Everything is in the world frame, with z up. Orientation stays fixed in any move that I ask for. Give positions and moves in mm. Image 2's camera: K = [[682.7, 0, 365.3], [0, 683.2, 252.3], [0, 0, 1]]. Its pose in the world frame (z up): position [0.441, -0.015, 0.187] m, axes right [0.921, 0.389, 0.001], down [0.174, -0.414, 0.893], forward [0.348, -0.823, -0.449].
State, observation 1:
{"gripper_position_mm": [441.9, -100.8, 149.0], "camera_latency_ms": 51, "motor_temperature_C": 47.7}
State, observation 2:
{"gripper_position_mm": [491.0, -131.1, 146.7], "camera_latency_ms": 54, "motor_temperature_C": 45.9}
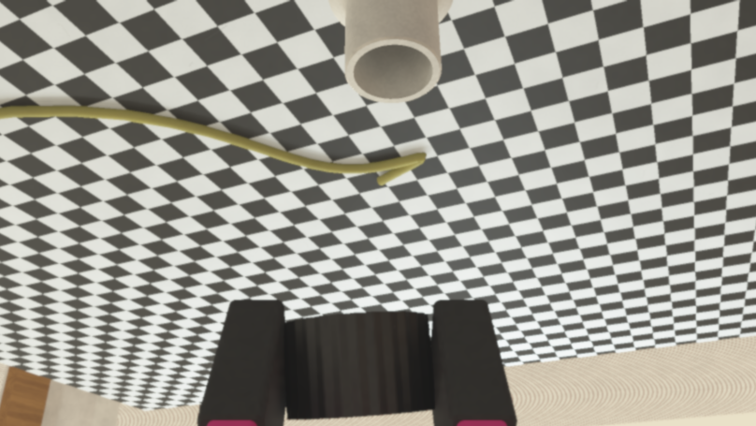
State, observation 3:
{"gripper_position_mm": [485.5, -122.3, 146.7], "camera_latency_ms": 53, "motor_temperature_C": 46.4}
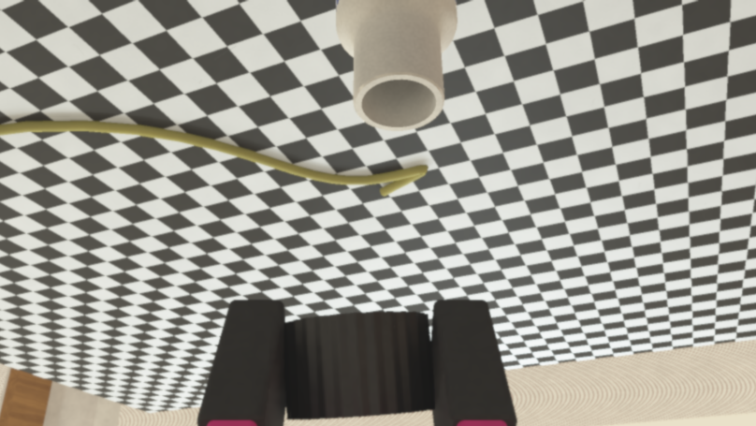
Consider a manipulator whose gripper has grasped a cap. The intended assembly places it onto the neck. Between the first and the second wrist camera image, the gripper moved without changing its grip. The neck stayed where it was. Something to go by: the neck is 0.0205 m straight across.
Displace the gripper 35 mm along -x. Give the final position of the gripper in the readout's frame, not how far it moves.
[450.5, -122.3, 146.7]

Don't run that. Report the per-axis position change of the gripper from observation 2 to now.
[-5.5, 8.8, 0.0]
